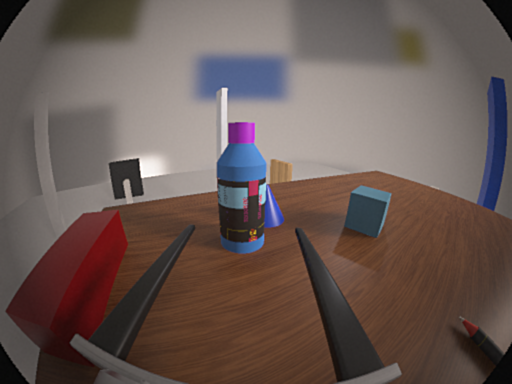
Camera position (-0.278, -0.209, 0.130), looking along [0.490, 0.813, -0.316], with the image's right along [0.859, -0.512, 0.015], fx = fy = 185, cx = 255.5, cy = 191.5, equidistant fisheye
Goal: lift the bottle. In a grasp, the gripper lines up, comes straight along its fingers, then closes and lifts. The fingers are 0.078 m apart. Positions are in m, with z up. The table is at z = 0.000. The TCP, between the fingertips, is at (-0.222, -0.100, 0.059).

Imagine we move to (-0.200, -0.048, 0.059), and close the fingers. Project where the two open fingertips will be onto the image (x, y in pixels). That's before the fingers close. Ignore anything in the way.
(203, 201) and (276, 203)

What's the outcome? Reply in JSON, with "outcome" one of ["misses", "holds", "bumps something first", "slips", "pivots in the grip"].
{"outcome": "slips"}

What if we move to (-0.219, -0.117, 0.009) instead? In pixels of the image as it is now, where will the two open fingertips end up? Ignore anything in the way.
(212, 284) and (302, 285)

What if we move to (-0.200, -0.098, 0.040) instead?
(221, 239) and (309, 240)
